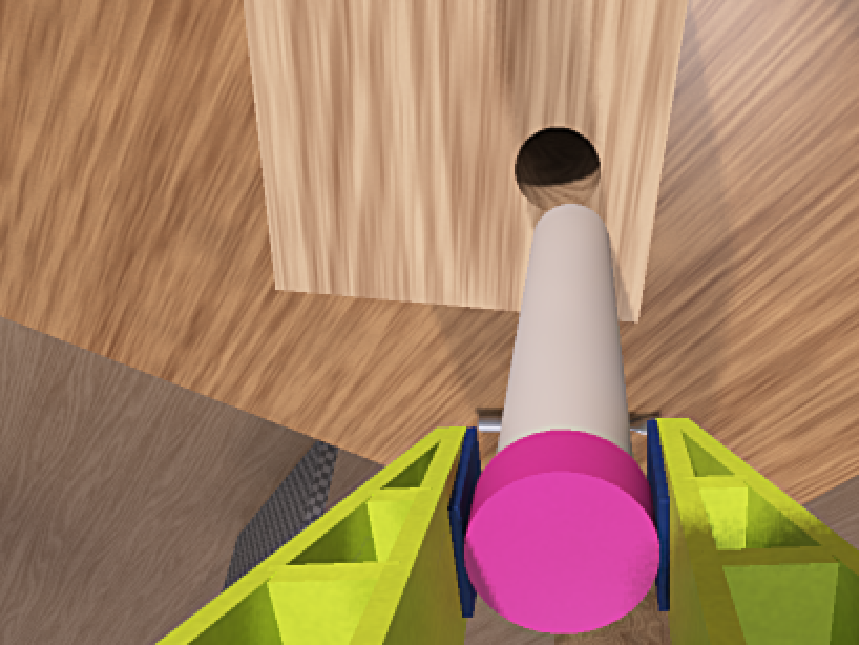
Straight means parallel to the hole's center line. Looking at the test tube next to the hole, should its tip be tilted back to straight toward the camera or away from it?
Its tip should be tilted back toward the camera.
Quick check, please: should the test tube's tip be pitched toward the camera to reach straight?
Yes
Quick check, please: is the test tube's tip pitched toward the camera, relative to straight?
No
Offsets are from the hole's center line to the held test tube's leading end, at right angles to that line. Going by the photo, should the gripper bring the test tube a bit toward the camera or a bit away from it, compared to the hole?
A bit toward the camera, 13 mm.
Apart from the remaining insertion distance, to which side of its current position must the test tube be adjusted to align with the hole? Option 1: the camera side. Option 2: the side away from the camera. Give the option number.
1
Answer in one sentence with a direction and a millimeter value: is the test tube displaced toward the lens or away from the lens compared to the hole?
It is displaced 13 mm away from the lens.
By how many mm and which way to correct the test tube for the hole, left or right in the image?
3 mm left
